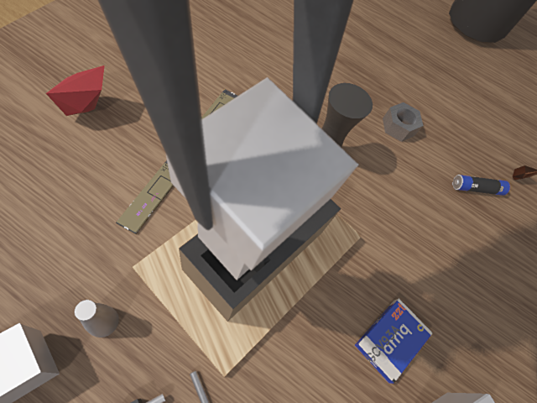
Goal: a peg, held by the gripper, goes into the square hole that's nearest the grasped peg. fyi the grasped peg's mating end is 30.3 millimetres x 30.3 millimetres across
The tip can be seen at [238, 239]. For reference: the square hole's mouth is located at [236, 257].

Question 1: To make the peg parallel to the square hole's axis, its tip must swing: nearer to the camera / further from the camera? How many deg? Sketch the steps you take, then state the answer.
Tip at [238, 239]
50 mm back along its center line: [250, 203]
If it were straight, that would be at [250, 195]
The difference has a component of 8.0 px nearer to the camera
At about 2.16 px/mm, that's 8.0 / 2.16 = 3.7 mm
Its upper end leans asin(3.7 / 50) = 4° that way, so its tip points further from the camera
Final answer: 4 degrees nearer
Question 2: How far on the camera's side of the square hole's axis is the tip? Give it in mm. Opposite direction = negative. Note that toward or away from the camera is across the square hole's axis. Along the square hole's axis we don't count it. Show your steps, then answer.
Tip at [238, 239], square hole at [236, 257]
Gap along the axis ≈ 35.0 mm
Pushed straight in, it lands at [233, 260]
Its miss has a component of 2.9 px nearer to the camera
Scale that way ≈ 1.55 px/mm
Offset = 2.9 / 1.55 = 1.9 mm
Final answer: +1.9
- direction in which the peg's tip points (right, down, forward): [-0.16, 0.37, 0.91]
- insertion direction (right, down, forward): [-0.17, 0.44, 0.88]
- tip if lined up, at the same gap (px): [241, 237]
